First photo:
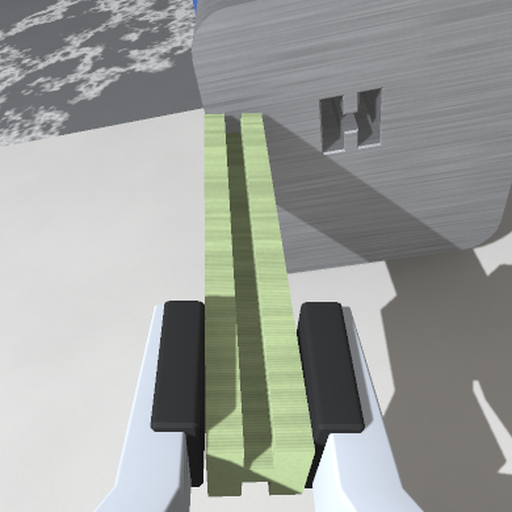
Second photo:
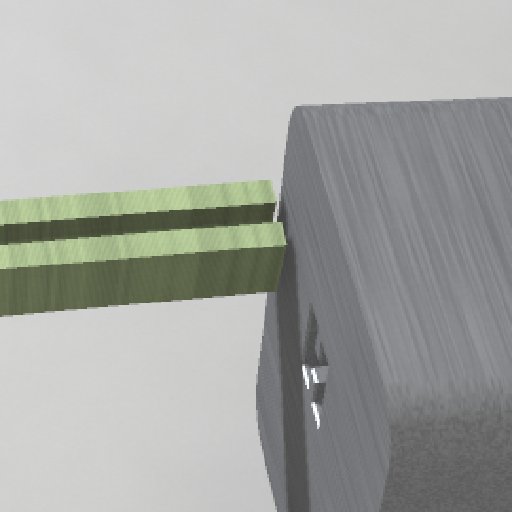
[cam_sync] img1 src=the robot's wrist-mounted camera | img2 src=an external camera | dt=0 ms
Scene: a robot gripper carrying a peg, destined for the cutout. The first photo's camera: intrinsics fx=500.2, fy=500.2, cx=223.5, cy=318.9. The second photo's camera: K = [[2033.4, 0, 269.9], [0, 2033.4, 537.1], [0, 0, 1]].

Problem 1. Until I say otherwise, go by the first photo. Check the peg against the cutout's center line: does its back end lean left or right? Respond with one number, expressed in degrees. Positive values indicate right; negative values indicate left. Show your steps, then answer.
Leading end at (232, 140)
50 mm back along its center line: (242, 278)
If it were straight, that would be at (232, 279)
The difference has a component of 9.7 px right
At about 5.24 px/mm, that's 9.7 / 5.24 = 1.9 mm
Its back end leans asin(1.9 / 50) = 2° that way, so its leading end points left
Answer: 2
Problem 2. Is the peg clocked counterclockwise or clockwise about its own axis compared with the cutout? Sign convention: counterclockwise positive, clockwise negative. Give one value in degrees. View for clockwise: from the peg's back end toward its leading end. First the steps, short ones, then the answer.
Across its leading end, its midline runs from (204, 140) to (259, 139)
Matched to the cutout, that would run from (205, 145) to (259, 134)
So it's rolled about 11° clockwise
Answer: -11
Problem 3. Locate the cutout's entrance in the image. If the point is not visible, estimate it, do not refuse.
(351, 123)
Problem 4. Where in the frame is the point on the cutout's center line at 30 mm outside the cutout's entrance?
(373, 194)
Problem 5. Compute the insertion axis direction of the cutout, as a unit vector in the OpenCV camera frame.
[0.01, -0.76, 0.65]
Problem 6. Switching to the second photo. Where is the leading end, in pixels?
(273, 236)
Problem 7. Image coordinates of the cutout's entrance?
(314, 365)
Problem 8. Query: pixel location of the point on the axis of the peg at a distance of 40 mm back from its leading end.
(47, 255)
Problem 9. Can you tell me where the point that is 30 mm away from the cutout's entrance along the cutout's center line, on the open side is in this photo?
(137, 377)
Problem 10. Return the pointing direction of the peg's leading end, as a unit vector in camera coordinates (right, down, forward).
[0.97, -0.11, 0.21]
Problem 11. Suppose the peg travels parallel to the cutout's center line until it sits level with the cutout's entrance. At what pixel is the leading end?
(283, 235)
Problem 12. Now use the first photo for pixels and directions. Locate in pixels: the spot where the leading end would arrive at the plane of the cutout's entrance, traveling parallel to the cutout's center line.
(232, 136)
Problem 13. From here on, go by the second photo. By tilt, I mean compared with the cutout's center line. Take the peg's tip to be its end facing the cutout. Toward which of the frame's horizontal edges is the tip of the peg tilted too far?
Toward the top edge
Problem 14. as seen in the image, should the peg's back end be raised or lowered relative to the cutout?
it should be raised.
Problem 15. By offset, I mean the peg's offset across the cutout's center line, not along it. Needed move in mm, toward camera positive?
19.8 mm
